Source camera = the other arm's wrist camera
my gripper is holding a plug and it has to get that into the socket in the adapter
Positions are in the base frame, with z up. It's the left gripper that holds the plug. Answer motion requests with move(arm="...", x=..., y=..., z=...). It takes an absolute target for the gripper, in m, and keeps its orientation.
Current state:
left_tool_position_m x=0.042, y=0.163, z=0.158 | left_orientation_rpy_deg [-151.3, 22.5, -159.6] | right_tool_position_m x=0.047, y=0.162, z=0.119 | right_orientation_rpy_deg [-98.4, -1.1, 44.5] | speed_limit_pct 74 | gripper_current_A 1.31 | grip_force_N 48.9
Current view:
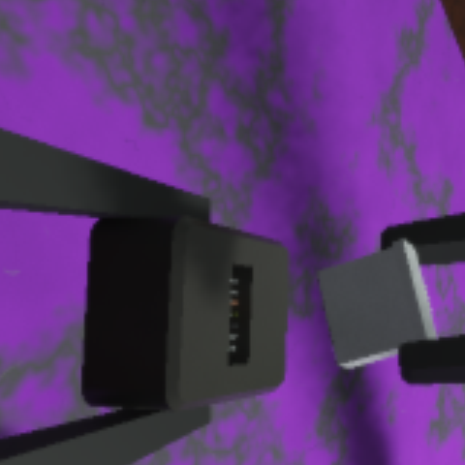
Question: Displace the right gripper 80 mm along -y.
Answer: move(arm="right", x=0.047, y=0.082, z=0.119)
